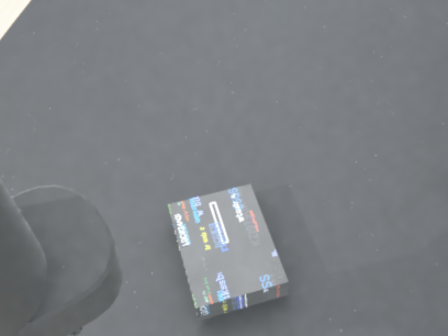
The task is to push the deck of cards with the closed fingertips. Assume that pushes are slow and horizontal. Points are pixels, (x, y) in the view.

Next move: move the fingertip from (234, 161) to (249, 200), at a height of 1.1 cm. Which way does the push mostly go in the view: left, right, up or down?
down

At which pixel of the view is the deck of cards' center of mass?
(226, 248)

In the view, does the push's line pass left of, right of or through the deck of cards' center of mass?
Right of it

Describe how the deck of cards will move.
It slides, and turns clockwise by about 10° (seen from above).
